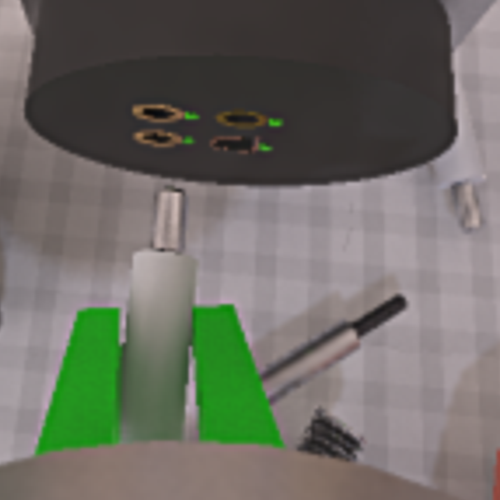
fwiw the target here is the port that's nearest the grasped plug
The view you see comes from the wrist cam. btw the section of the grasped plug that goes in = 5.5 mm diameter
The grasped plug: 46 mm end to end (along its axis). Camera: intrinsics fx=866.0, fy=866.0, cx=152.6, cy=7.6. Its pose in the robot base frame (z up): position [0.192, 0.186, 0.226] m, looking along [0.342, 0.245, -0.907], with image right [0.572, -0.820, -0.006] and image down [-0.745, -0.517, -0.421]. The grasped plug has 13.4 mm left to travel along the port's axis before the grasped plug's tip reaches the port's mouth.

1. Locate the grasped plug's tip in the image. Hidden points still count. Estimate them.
(173,190)

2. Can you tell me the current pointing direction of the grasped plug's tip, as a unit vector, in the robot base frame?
[0.88, 0.47, -0.02]

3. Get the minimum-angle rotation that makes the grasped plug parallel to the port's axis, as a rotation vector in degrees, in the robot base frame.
[1, -1, 2]

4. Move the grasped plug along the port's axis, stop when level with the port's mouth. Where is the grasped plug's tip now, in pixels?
(178,114)

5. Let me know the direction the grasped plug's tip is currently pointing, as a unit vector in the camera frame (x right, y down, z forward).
[0.11, -0.89, 0.44]

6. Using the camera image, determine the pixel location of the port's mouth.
(157,113)

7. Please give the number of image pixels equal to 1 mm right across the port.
5.7

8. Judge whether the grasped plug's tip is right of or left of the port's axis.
Right

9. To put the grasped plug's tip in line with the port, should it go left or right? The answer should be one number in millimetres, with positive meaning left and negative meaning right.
3.6
